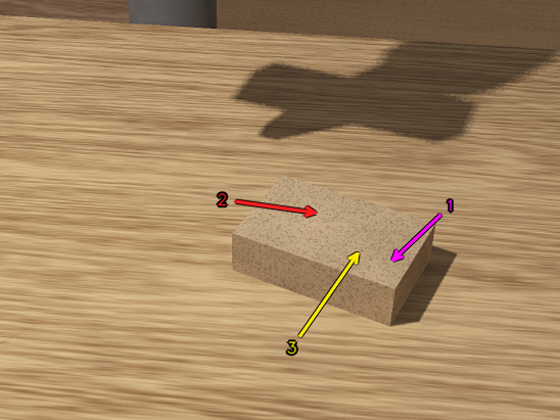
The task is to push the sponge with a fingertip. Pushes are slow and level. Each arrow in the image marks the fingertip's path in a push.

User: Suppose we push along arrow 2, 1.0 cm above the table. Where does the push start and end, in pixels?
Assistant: From (236, 201) to (314, 212)

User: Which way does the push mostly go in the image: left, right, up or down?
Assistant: right

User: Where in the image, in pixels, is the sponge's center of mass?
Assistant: (333, 246)

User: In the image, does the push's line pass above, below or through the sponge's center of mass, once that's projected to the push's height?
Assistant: Above it

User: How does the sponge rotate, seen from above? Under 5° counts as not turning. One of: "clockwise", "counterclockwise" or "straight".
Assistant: clockwise
